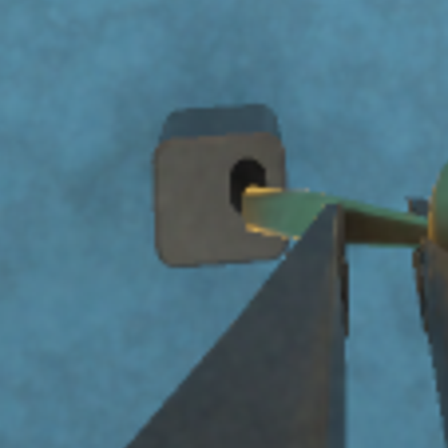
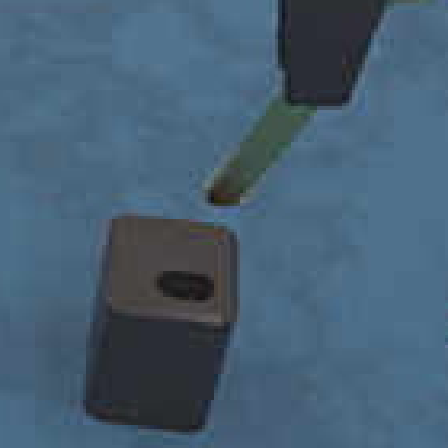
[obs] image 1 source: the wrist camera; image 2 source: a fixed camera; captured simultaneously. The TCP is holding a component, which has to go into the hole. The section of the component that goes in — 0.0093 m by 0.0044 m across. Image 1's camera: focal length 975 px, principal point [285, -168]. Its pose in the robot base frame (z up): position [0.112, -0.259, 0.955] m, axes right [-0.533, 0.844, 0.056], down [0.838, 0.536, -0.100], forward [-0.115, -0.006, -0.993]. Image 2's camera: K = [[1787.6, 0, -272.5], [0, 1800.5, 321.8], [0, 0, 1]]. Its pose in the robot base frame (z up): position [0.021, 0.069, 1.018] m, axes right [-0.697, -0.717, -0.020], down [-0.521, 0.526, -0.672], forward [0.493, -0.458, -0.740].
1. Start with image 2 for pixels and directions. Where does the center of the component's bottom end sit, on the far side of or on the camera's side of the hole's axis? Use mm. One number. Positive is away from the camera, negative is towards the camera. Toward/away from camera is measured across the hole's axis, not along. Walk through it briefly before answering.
Image 2: leading end at [217, 201], hole at [185, 285]
Image 1: leading end at [247, 207], hole at [248, 187]
Let g be the gap along the axis, d the offset away from image 2's camera, and s the offset to the right in image 2
s ≈ 2.6 mm
In image 2 it looks 20.7 mm out along the axis: 0.71 g + 0.71 d = 20.7
In image 1 it looks -0.5 mm across the axis (right is positive): -0.98 d + 0.18 s = -0.5
Solving: g = 28.2 mm, d = 1.0 mm
Answer: 1.0
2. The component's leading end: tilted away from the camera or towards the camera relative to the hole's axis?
Away
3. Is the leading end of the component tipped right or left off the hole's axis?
Left
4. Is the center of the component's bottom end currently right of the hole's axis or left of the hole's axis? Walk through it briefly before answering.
Leading end at [217, 201], hole at [185, 285]
Gap along the axis ≈ 28.5 mm
Pushed straight in, it lands at [196, 285]
Its miss has a component of 10.6 px right
Scale that way ≈ 4.16 px/mm
Offset = 10.6 / 4.16 = 2.5 mm
Answer: Right
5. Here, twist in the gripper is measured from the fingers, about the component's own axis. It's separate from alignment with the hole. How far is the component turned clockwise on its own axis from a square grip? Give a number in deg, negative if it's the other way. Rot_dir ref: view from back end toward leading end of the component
-1
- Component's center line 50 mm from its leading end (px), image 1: [333, 220]
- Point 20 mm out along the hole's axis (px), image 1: [249, 209]
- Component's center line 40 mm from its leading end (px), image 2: [284, 119]
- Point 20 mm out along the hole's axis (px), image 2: [199, 227]
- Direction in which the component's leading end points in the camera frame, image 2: [-0.11, 0.38, 0.92]
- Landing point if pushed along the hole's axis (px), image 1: [245, 176]
